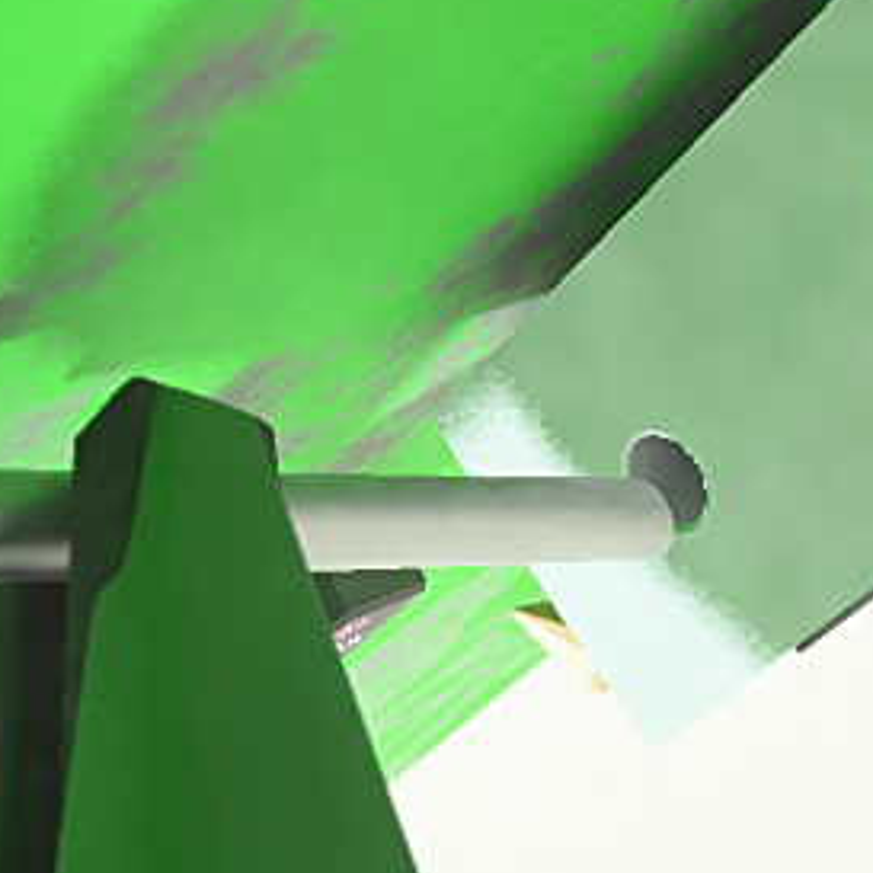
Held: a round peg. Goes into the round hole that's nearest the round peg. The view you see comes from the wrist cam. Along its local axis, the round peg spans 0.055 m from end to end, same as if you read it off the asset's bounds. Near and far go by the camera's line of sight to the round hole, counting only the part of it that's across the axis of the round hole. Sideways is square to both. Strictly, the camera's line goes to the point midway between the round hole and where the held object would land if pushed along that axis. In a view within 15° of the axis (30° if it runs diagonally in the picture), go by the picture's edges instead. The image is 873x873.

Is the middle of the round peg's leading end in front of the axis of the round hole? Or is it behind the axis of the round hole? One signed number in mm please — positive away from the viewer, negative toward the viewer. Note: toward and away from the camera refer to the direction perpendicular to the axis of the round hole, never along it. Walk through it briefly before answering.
Tip at (642, 518), round hole at (663, 481)
Gap along the axis ≈ 7.2 mm
Pushed straight in, it lands at (693, 487)
Its miss has a component of 22.2 px toward the viewer
Scale that way ≈ 12.81 px/mm
Offset = 22.2 / 12.81 = 1.7 mm
Answer: -1.7

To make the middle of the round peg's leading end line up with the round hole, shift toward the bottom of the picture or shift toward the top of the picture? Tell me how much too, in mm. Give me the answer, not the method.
1.1 mm up

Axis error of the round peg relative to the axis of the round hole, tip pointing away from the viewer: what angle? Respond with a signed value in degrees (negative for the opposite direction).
-1

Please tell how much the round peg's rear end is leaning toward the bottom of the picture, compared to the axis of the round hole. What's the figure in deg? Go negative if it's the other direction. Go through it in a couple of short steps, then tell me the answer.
Tip at (642, 518)
30 mm back along its center line: (263, 521)
If it were straight, that would be at (335, 703)
The difference has a component of 195.2 px toward the top of the picture
At about 25.3 px/mm, that's 195.2 / 25.3 = 7.7 mm
Its rear end leans asin(7.7 / 30) = 15° that way, so its tip points toward the bottom of the picture
Answer: -15

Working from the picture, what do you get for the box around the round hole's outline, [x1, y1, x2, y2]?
[625, 436, 704, 526]

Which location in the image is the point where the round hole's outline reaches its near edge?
(692, 463)

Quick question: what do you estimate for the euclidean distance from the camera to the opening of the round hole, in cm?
10.2 cm
